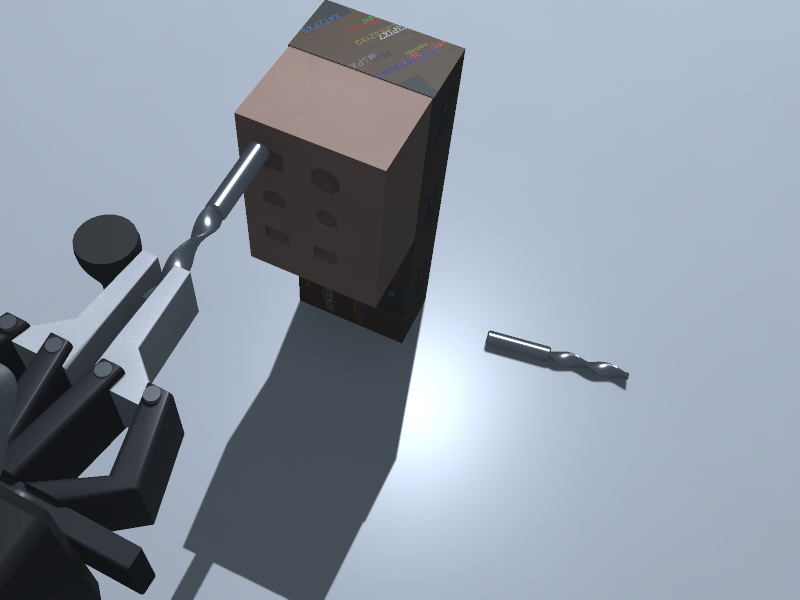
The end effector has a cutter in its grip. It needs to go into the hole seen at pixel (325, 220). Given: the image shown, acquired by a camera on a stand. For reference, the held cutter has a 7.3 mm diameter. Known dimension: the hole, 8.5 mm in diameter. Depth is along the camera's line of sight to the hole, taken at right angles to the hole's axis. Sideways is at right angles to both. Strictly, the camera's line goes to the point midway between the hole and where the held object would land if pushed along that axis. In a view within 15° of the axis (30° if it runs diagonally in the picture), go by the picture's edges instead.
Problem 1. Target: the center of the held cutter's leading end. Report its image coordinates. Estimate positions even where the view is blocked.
(260, 148)
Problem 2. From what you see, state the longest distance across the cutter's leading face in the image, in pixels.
18
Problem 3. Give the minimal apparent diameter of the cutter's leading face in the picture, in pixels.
11
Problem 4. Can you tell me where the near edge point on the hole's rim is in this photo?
(329, 215)
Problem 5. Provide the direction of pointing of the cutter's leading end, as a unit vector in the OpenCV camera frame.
[0.38, -0.75, 0.54]
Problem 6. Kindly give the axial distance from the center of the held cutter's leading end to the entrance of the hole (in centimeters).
0.19
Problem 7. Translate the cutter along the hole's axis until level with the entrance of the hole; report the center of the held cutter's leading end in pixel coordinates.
(263, 144)
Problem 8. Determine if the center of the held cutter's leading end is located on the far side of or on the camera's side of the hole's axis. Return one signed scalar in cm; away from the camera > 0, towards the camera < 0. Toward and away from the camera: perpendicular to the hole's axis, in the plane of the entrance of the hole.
-1.46
